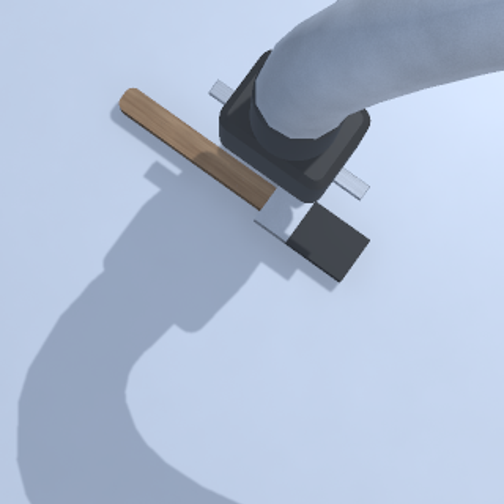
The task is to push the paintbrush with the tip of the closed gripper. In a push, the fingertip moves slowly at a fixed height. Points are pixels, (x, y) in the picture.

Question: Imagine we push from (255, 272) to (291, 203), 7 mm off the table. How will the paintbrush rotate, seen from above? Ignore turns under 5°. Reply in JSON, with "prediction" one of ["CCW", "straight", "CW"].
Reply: {"prediction": "CCW"}
